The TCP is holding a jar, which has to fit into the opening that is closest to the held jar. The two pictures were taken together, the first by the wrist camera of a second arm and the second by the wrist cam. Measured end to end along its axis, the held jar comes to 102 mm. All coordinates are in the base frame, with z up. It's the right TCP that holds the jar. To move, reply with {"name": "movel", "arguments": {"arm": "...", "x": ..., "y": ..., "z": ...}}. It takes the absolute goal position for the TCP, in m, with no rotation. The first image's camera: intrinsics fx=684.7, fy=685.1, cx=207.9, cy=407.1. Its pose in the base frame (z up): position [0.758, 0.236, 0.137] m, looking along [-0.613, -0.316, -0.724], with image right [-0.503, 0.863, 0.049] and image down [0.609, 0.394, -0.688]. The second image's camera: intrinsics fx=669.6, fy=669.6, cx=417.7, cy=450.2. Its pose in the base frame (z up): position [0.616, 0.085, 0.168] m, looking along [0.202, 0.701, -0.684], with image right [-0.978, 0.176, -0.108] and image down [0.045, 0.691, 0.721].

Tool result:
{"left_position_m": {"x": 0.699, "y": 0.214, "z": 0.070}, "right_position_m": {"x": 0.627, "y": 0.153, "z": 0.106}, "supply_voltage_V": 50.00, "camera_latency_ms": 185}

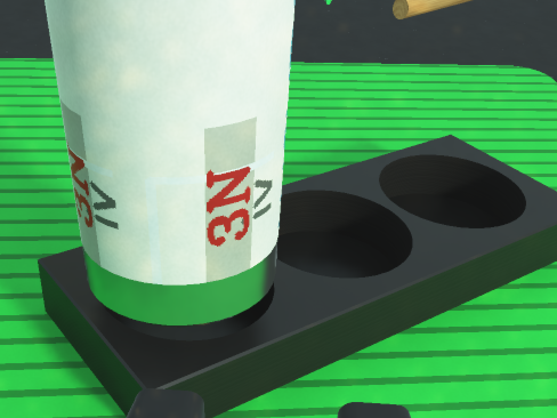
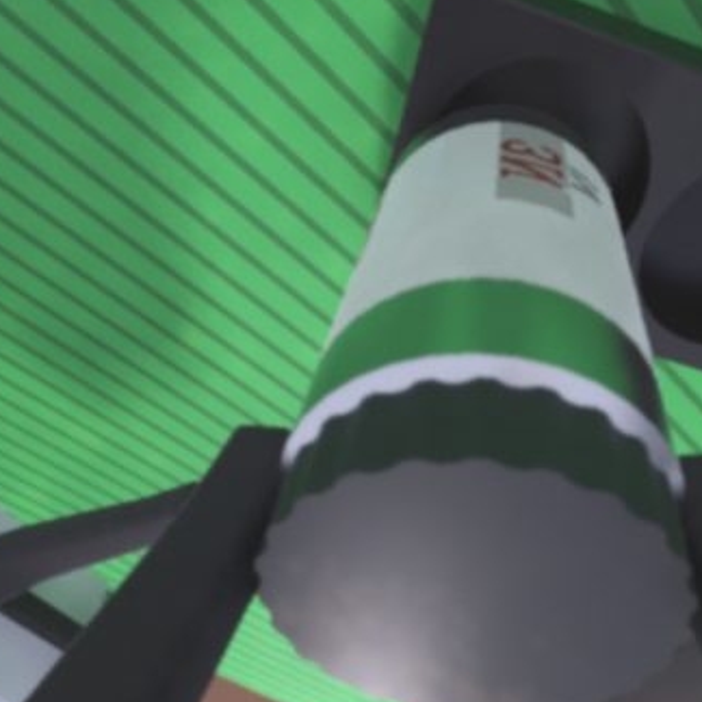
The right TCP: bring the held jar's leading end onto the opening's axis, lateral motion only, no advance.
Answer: {"name": "movel", "arguments": {"arm": "right", "x": 0.619, "y": 0.149, "z": 0.106}}
